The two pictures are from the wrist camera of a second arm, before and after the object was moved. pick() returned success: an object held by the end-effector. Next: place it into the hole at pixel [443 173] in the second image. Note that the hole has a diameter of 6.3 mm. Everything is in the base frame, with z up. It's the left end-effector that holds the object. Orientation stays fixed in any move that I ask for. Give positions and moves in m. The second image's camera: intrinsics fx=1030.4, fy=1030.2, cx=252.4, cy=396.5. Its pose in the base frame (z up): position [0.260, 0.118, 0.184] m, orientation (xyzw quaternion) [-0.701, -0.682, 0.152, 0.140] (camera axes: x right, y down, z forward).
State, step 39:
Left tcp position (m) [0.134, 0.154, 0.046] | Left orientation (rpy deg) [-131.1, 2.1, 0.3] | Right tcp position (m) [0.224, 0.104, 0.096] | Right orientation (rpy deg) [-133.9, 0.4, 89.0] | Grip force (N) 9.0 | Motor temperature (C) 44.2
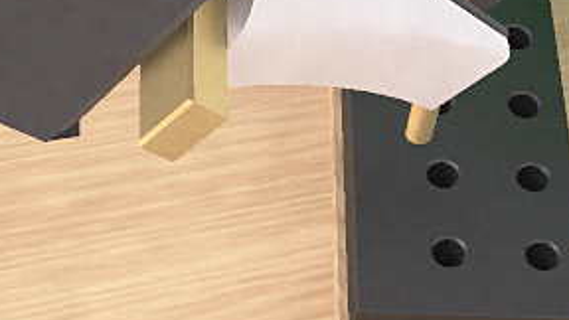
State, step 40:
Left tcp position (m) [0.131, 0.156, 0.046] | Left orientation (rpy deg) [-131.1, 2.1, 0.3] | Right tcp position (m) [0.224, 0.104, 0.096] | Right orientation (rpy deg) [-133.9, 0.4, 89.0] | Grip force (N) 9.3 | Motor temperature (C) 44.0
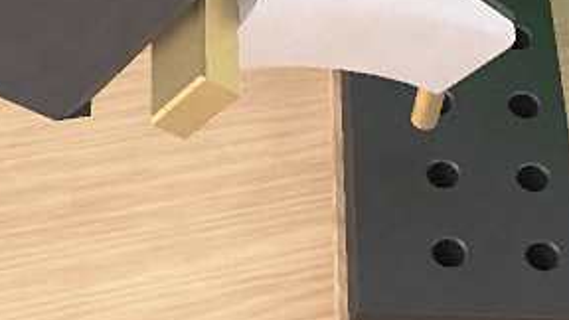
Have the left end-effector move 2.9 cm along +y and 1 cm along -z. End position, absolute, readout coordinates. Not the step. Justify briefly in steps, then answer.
Now at [0.131, 0.156, 0.046]
Move by [0.000, 0.029, -0.010]
x: 0.131 + 0.000 = 0.131
y: 0.156 + 0.029 = 0.185
z: 0.046 - 0.010 = 0.036
Answer: [0.131, 0.185, 0.036]
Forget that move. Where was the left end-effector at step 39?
[0.134, 0.154, 0.046]
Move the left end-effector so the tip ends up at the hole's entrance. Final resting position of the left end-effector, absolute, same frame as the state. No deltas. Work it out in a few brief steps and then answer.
Now at [0.131, 0.156, 0.046]
Move by [0.005, 0.005, -0.011]
x: 0.131 + 0.005 = 0.136
y: 0.156 + 0.005 = 0.161
z: 0.046 - 0.011 = 0.035
Answer: [0.136, 0.161, 0.035]
